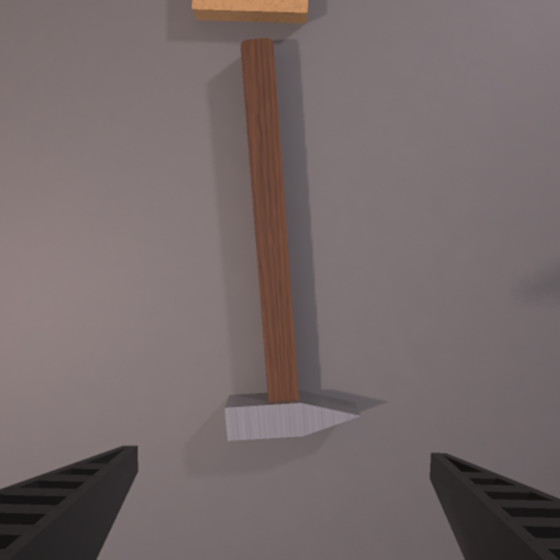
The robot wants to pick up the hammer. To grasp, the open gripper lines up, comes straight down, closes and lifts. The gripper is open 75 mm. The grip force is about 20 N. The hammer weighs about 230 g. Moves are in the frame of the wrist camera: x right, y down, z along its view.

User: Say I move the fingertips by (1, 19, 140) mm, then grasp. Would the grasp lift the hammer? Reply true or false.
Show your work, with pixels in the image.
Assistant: Open fingertips: (218, 391) and (347, 394)
Their height above the table: 18 mm
Way in: clear.
Between the pads: nothing. They close 2 mm to the side of it.
Answer: false

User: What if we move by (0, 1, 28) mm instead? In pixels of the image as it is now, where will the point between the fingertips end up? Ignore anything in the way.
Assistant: (282, 429)

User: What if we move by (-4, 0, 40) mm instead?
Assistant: (270, 413)
